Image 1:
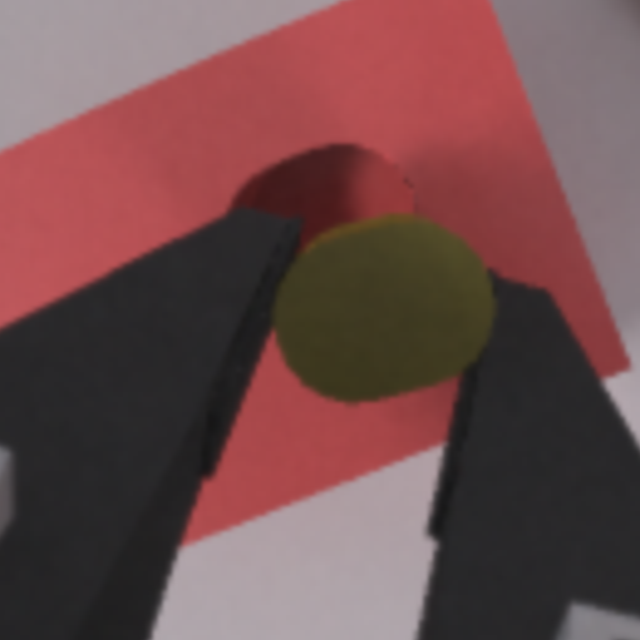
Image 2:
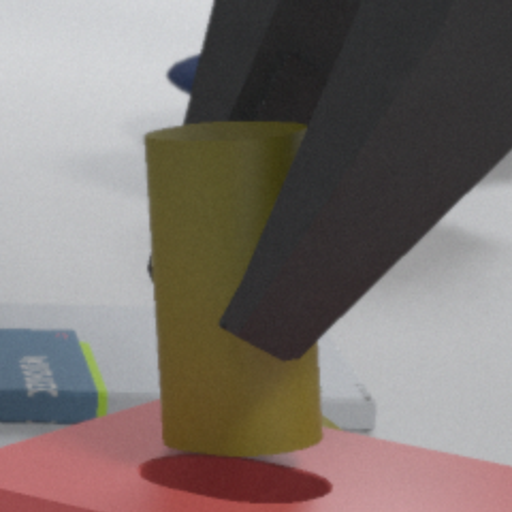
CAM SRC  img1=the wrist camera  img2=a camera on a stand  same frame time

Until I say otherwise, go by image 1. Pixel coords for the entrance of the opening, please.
x=320, y=229
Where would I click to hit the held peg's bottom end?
x=378, y=284
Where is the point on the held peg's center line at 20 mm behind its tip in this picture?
x=381, y=300
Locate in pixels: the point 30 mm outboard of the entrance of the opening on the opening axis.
x=272, y=273
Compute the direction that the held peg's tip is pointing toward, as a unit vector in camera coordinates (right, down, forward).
[-0.22, -0.08, 0.97]
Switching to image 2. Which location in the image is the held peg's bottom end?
x=242, y=440
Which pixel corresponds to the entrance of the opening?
x=234, y=478
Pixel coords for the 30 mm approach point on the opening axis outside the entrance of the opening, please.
x=255, y=178
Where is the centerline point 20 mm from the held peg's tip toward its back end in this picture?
x=231, y=244
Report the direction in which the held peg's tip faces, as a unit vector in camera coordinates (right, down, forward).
[0.09, 0.96, 0.26]
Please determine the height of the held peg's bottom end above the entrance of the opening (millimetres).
1.9
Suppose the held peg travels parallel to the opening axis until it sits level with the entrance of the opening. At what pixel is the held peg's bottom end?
x=240, y=458
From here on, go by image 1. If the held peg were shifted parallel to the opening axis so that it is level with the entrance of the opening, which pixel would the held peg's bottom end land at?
x=380, y=281
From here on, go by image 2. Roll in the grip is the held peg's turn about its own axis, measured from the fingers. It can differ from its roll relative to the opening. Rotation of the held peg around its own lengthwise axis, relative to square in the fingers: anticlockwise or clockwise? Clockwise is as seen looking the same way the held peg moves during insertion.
anticlockwise
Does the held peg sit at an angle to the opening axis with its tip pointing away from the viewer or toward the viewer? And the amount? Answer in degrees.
2° toward
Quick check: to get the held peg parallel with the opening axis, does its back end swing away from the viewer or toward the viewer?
toward
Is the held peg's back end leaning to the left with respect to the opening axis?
yes
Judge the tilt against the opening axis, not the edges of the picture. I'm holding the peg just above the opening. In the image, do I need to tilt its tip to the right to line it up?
No
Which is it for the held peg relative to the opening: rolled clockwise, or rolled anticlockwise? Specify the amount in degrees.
8° clockwise
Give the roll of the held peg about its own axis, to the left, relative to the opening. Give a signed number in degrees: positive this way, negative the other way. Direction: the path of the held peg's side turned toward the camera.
8
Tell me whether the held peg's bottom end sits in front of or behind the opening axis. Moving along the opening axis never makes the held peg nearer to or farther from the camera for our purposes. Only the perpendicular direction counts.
behind
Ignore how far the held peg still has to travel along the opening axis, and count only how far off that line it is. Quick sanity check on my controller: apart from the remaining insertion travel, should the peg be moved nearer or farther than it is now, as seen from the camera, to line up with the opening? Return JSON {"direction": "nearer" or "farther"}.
{"direction": "nearer"}
